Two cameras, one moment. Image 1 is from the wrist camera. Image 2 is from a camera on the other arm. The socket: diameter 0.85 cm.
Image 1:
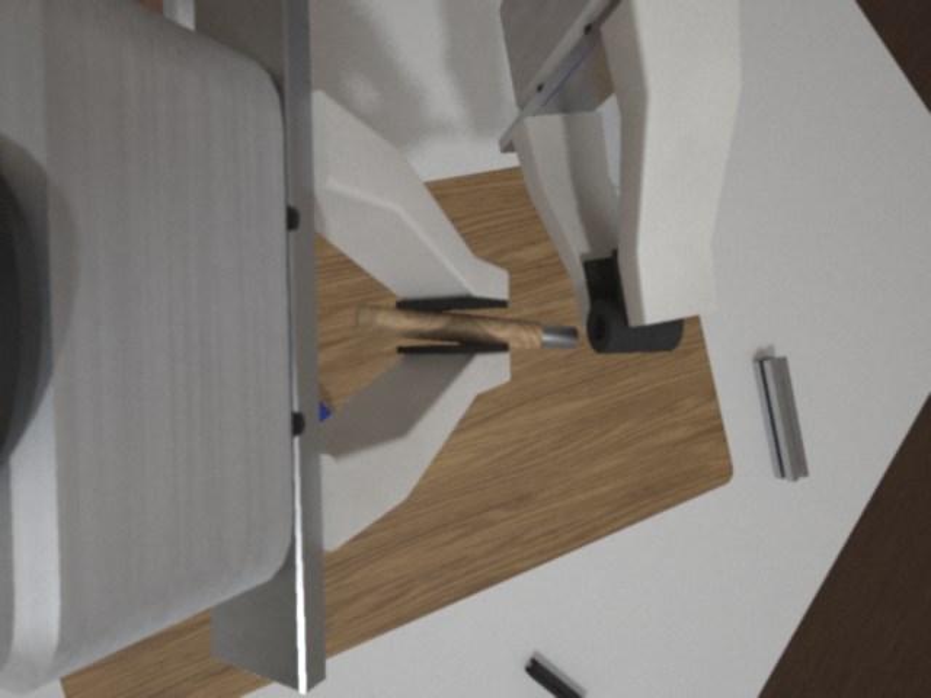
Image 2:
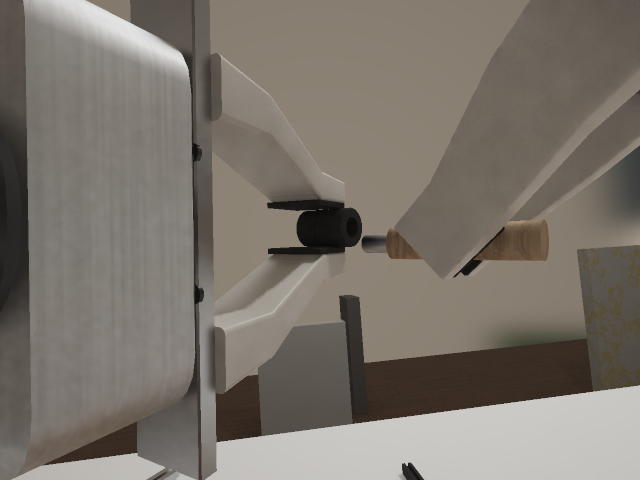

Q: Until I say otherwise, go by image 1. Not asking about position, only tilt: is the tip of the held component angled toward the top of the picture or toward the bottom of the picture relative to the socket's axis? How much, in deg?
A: Down, 6°
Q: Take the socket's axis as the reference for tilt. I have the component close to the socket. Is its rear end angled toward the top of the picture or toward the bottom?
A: Top
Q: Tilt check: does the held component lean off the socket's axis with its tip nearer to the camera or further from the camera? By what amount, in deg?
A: 0°
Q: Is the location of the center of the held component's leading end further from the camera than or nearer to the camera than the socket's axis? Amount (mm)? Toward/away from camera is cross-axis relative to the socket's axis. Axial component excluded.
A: Further, 6.8 mm
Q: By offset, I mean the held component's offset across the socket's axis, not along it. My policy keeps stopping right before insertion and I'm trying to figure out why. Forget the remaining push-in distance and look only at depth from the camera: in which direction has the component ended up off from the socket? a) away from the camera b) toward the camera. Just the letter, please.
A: a
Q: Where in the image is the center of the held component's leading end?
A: [573, 338]
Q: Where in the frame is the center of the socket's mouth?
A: [598, 327]
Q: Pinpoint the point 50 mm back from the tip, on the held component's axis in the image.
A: [412, 323]
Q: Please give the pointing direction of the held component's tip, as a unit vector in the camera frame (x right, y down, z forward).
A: [0.96, 0.08, 0.27]
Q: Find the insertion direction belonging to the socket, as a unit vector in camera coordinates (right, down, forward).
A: [0.96, -0.02, 0.26]
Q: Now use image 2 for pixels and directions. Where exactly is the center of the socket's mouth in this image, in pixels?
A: [352, 227]
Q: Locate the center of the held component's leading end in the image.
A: [366, 243]
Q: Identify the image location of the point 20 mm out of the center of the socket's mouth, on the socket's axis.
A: [396, 225]
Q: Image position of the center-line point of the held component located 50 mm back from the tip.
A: [490, 241]
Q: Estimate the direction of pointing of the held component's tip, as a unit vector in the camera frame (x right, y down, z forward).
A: [-0.72, 0.03, 0.69]
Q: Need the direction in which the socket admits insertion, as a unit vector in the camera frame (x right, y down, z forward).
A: [-0.79, 0.02, 0.61]
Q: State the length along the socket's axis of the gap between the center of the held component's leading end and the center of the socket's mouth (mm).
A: 4.9 mm
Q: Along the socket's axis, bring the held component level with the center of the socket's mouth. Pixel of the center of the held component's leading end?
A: [356, 243]
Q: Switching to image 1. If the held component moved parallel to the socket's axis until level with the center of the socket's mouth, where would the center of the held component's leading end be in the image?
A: [587, 338]
